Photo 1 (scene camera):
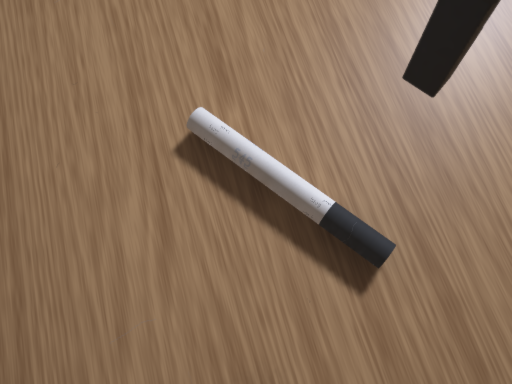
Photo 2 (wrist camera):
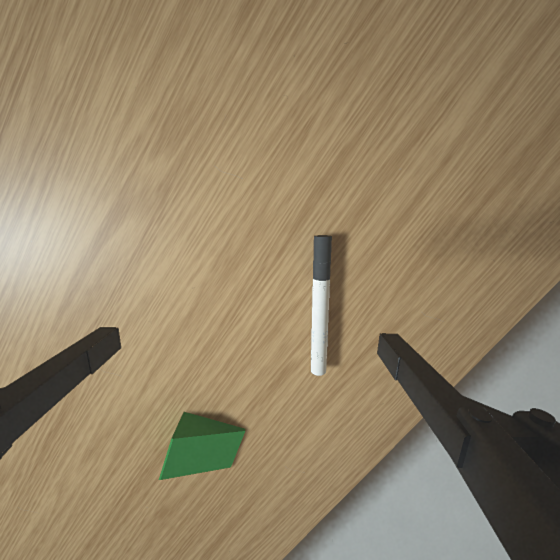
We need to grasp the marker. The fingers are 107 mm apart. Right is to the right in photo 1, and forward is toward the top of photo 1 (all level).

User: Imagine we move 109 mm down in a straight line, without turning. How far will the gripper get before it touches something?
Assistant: All the way
